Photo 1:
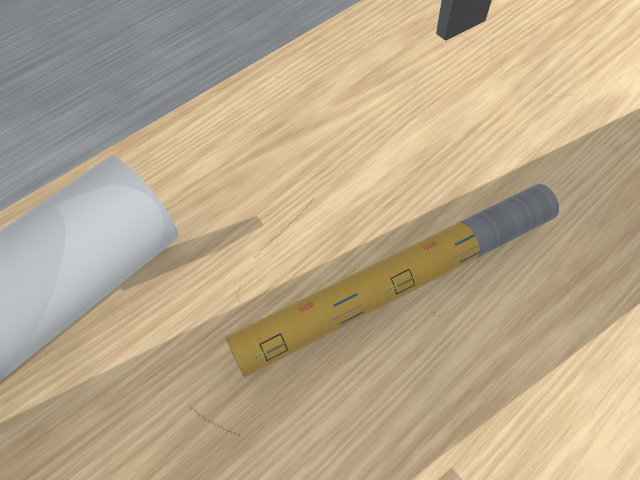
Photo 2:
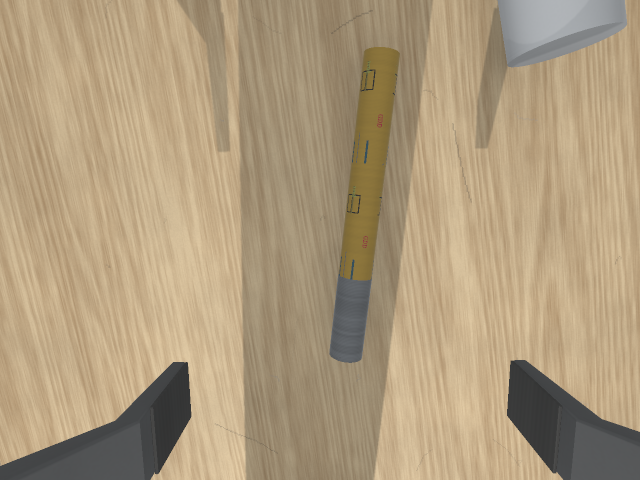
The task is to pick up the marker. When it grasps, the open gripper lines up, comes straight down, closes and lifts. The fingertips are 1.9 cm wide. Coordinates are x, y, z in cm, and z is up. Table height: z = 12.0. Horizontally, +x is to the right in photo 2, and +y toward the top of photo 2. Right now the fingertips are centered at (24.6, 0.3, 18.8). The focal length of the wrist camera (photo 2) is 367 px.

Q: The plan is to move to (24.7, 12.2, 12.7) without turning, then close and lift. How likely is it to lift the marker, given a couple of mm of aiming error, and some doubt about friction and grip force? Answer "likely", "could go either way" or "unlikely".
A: likely

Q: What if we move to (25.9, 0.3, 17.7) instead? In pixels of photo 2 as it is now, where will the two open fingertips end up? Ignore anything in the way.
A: (238, 372) and (530, 371)

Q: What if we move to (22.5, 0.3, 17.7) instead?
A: (142, 371) and (432, 370)

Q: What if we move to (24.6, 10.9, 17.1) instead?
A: (191, 63) and (506, 58)

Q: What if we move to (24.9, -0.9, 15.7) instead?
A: (226, 376) and (476, 375)
